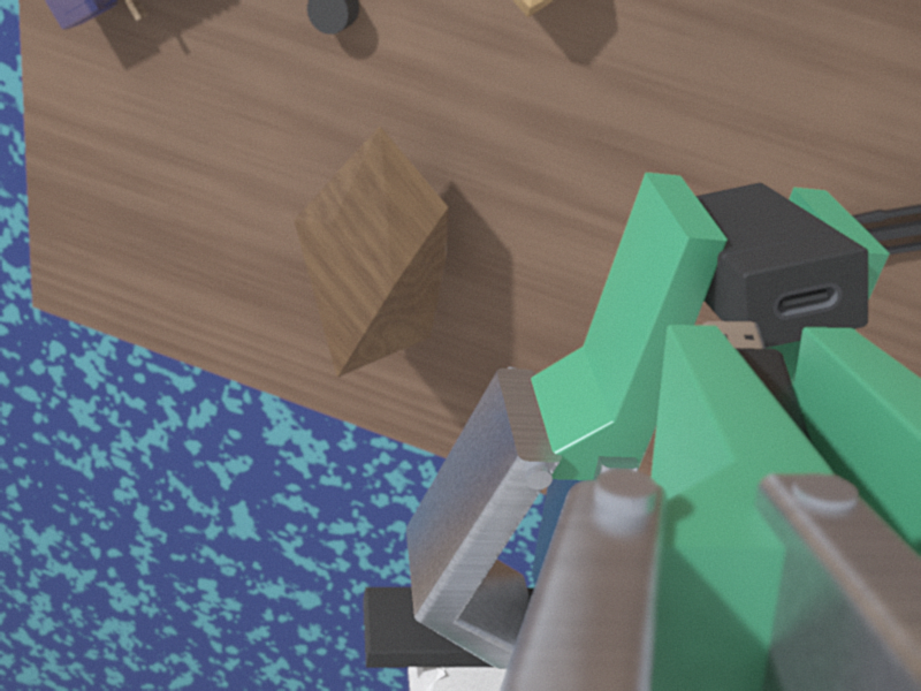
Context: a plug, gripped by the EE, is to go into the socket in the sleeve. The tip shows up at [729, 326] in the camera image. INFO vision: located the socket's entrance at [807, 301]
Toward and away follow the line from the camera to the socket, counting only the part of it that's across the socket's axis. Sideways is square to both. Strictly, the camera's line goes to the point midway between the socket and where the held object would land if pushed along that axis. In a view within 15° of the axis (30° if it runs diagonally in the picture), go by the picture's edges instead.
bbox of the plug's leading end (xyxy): [699, 320, 758, 333]
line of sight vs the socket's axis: 34 degrees
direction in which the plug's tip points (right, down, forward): [0.02, -0.71, 0.70]
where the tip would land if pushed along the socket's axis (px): [722, 319]
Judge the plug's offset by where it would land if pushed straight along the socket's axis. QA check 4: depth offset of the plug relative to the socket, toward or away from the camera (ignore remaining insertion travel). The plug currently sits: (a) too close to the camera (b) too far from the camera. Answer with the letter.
a
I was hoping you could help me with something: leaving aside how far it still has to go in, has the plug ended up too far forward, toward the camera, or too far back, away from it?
forward
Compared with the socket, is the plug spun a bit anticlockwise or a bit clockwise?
clockwise
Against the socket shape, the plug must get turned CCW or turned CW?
CCW
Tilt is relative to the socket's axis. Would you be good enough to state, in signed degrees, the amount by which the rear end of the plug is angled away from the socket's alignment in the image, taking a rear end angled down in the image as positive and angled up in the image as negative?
+19°
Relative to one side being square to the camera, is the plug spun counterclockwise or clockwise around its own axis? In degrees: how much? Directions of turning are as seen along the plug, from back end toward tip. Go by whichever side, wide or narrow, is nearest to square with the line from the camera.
clockwise, 23 degrees
